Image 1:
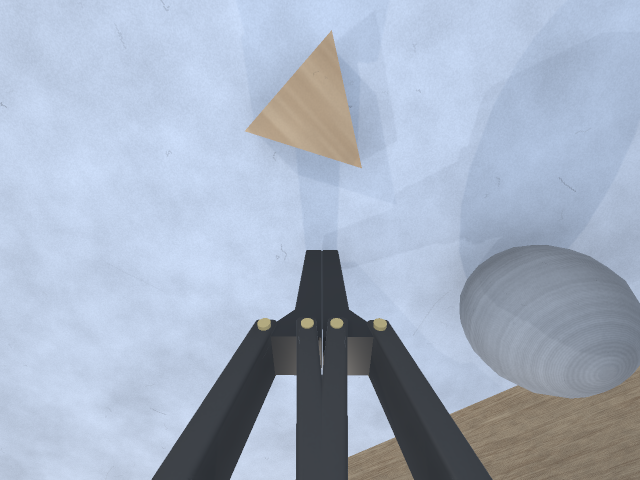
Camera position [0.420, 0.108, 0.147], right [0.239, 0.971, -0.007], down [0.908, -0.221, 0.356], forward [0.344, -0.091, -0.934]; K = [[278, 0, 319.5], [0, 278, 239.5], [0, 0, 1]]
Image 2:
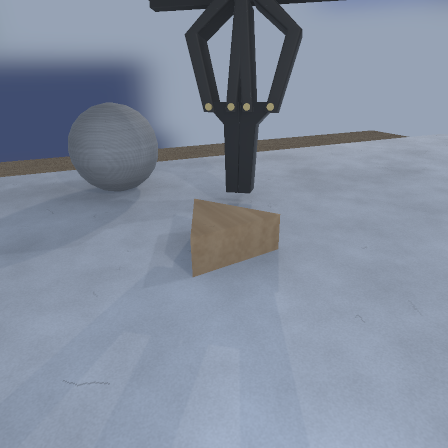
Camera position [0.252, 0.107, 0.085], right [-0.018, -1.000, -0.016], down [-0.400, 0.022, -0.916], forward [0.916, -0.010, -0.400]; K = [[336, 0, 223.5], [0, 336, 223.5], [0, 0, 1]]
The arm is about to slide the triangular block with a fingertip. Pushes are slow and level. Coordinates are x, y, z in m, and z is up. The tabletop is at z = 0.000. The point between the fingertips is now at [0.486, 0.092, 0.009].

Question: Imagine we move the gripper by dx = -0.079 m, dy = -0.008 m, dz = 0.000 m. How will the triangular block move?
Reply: It slides, and turns clockwise by about 35° (seen from above).

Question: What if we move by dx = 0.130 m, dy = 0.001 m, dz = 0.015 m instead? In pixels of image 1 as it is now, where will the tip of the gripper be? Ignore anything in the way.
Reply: [369, 448]

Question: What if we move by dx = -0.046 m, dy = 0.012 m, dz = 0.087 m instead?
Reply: [327, 244]
